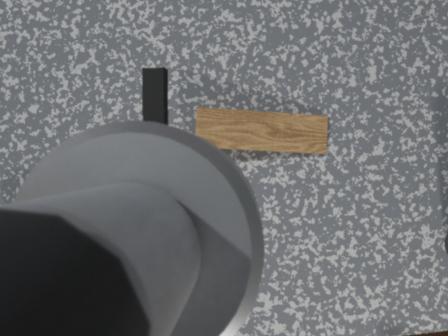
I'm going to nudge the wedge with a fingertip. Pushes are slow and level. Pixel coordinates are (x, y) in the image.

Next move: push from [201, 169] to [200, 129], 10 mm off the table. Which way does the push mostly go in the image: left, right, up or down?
up

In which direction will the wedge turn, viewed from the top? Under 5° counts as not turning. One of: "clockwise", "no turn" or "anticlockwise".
clockwise
